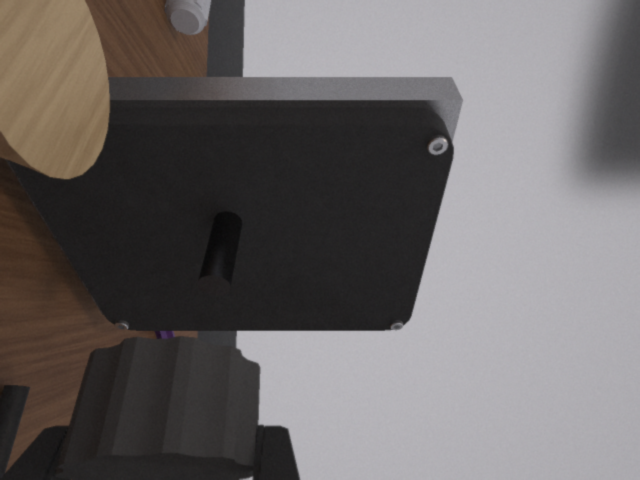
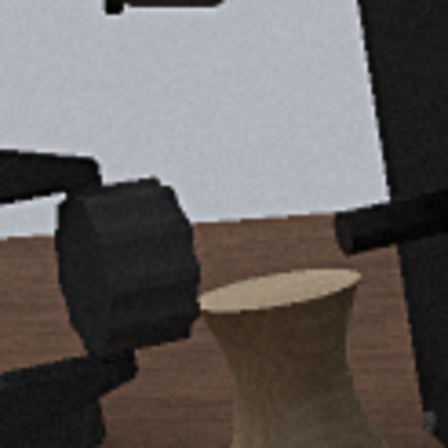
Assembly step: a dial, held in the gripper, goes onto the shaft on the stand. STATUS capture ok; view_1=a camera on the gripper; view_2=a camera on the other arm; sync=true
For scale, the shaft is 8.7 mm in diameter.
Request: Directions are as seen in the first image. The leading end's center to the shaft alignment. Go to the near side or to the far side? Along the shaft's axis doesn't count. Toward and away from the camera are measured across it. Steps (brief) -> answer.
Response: The first image: leading end at (177, 371), shaft at (214, 285)
The second image: leading end at (167, 258), shaft at (343, 234)
Let g be the gap along the axis, d the offset away from the first image's camera, and s the offset to the right in the first image
s ≈ -3.6 mm
In the first image it looks 17.3 mm out along the axis: 0.8 g + 0.6 d + 0.01 s = 17.3
In the second image it looks 34.1 mm out along the axis: 0.93 g - 0.32 d - 0.17 s = 34.1
Solving: g = 31.5 mm, d = -13.1 mm
=> far side

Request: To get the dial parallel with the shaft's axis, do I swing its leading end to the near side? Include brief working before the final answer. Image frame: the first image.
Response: Leading end at (177, 371)
10 mm back along its center line: (168, 426)
If it were straight, that would be at (163, 424)
The difference has a component of 2.1 px to the far side
At about 2.15 px/mm, that's 2.1 / 2.15 = 1.0 mm
Its back end leans asin(1.0 / 10) = 6° that way, so its leading end points to the near side
=> no

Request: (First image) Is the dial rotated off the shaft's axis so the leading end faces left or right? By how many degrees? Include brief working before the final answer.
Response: Leading end at (177, 371)
10 mm back along its center line: (168, 426)
If it were straight, that would be at (163, 424)
The difference has a component of 5.2 px right
At about 5.84 px/mm, that's 5.2 / 5.84 = 0.9 mm
Its back end leans asin(0.9 / 10) = 5° that way, so its leading end points left
=> left, 5°

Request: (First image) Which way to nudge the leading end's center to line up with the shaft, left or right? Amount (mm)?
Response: right, 3.6 mm
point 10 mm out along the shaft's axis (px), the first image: (207, 317)
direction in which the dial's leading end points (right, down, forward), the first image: [-0.05, -0.79, 0.61]
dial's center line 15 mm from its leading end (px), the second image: (94, 272)
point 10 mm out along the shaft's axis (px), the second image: (294, 245)
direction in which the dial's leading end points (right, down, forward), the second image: [0.87, -0.15, 0.47]
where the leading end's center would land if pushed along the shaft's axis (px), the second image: (317, 225)
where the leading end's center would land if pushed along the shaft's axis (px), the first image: (207, 251)

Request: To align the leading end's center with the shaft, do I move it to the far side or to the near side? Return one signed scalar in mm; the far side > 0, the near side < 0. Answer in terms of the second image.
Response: -13.0

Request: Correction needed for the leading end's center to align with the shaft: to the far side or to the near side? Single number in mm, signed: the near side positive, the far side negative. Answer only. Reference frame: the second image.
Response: 13.0
